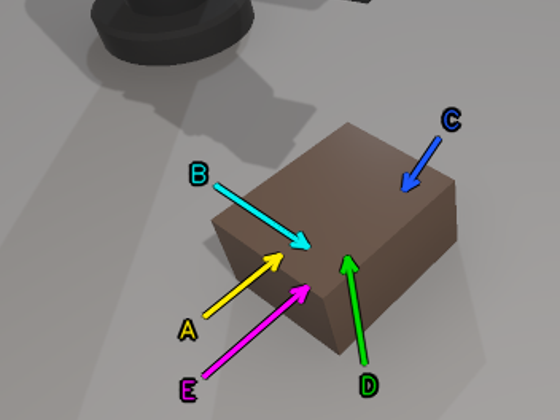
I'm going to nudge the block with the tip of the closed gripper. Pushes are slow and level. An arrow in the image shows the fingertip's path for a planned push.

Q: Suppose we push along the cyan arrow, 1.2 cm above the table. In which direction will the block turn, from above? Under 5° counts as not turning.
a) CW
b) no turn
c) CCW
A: c
